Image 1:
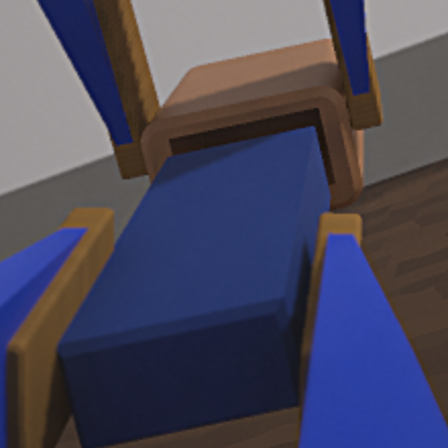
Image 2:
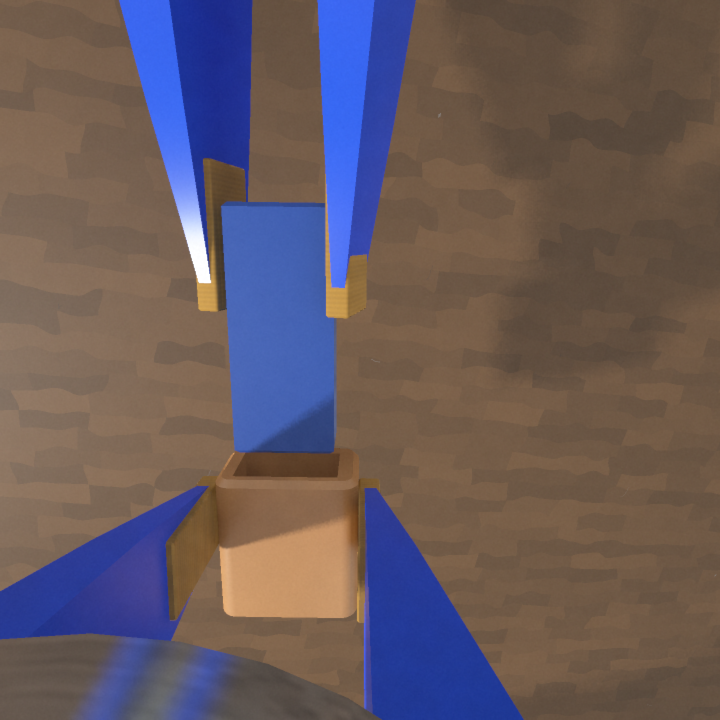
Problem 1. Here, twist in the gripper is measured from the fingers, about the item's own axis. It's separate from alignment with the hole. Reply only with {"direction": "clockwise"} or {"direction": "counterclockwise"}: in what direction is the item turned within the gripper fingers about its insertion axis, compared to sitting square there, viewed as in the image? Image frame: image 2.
{"direction": "counterclockwise"}
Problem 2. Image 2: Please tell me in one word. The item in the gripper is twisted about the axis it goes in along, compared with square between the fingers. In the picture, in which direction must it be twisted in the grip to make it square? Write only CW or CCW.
CW
